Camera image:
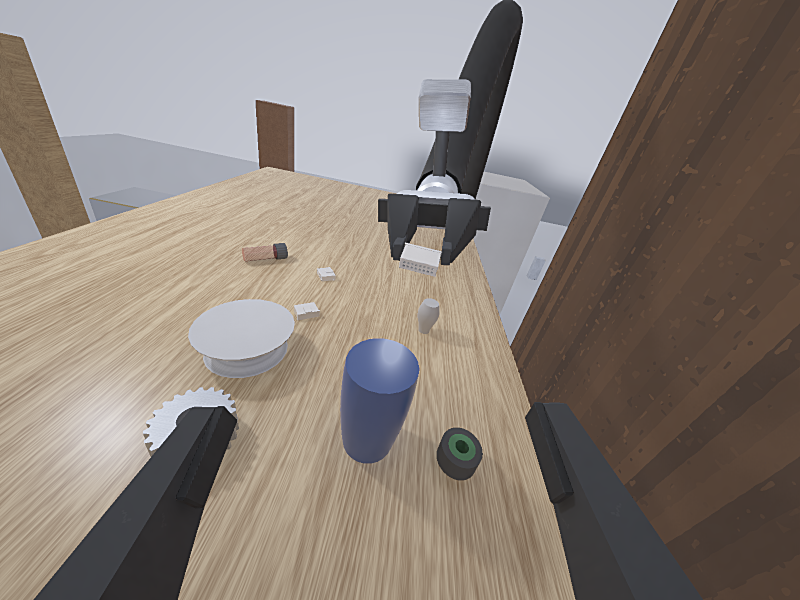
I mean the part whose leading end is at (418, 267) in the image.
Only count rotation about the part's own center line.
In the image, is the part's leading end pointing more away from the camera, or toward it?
Toward
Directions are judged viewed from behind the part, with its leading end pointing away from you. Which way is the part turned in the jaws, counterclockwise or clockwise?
Counterclockwise
